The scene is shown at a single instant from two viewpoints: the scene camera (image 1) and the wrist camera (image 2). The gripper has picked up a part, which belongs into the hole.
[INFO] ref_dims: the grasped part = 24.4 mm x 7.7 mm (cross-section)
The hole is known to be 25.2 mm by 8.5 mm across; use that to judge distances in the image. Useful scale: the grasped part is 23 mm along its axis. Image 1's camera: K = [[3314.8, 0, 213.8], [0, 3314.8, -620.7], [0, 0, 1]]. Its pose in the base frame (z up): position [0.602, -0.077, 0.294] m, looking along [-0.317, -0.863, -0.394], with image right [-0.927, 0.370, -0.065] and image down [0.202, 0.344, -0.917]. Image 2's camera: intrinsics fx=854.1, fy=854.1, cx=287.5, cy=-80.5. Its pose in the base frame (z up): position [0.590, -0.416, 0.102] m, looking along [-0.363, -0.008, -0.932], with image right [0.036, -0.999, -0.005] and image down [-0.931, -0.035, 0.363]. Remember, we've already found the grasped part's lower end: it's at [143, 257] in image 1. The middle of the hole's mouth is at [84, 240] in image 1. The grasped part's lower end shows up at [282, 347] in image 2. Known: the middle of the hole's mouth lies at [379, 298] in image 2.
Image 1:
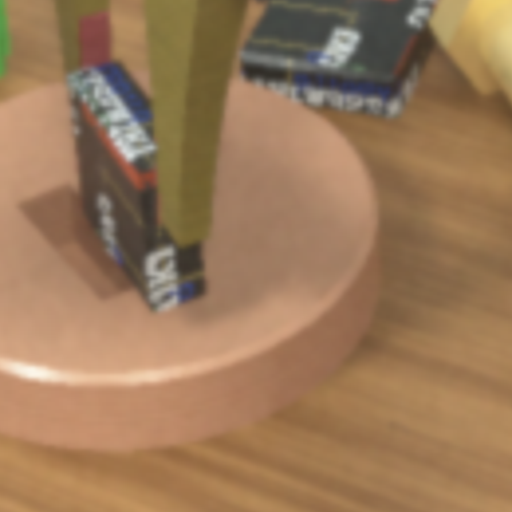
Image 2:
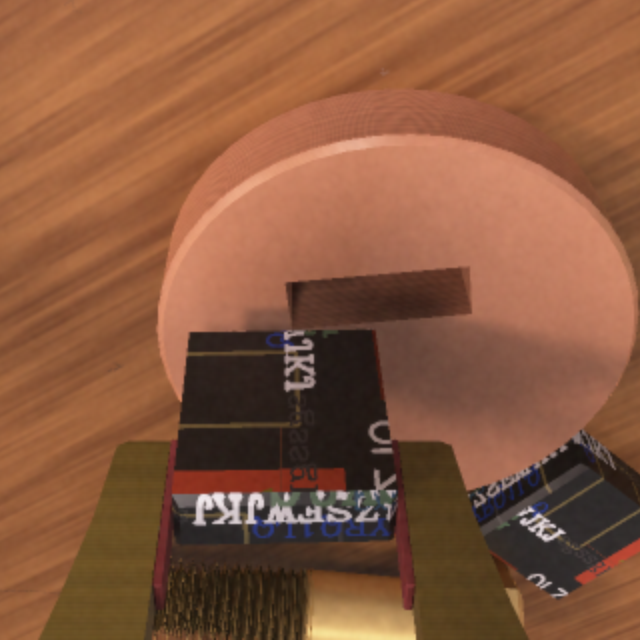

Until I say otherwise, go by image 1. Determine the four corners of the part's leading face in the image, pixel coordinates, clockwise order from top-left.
[91, 218], [132, 205], [198, 298], [156, 312]

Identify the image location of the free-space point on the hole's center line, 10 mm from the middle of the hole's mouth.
[78, 180]

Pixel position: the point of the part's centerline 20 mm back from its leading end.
[130, 130]

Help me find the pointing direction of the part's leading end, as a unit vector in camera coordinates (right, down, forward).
[0.08, 0.92, 0.37]

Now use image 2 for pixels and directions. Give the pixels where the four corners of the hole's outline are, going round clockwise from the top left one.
[284, 282], [469, 266], [472, 314], [292, 329]

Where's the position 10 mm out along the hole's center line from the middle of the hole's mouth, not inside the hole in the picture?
[386, 359]

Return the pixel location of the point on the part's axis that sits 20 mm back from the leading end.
[284, 495]

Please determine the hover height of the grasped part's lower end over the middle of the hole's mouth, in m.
0.005 m

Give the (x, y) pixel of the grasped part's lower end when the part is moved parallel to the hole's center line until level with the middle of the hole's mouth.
[282, 317]

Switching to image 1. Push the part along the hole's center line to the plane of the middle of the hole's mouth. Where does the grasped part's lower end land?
[146, 288]

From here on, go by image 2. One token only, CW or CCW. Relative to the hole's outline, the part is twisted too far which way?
CW

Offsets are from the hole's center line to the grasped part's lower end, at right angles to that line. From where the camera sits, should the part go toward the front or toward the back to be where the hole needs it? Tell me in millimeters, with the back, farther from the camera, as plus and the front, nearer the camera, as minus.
-3 mm

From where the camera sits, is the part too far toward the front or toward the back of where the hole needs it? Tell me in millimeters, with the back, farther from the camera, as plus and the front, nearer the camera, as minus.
+3 mm

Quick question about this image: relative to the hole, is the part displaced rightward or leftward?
It's displaced leftward.

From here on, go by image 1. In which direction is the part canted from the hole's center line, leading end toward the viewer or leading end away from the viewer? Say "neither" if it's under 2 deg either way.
neither
